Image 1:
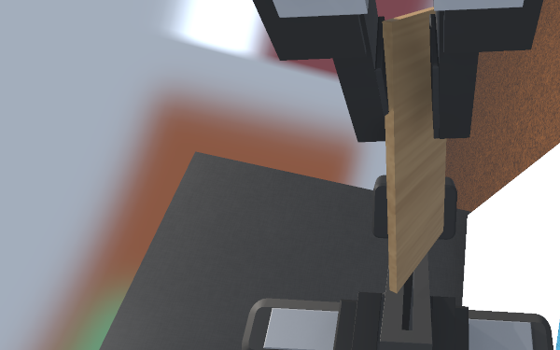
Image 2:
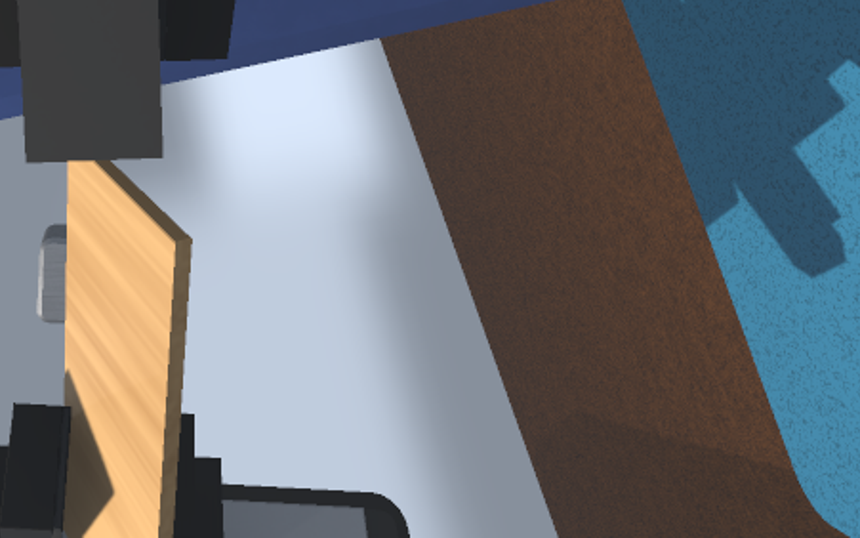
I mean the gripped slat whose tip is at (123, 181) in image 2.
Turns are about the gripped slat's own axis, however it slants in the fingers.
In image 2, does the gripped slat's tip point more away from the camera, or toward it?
Toward

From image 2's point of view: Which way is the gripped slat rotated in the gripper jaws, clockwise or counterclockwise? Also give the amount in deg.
Counterclockwise, 29°

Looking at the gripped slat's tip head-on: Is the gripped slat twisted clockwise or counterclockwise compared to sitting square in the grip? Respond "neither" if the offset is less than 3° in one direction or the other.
Counterclockwise

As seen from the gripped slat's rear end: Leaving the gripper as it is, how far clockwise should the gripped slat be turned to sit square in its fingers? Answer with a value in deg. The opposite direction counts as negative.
-29

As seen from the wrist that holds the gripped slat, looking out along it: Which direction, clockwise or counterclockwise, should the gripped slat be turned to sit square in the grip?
Counterclockwise
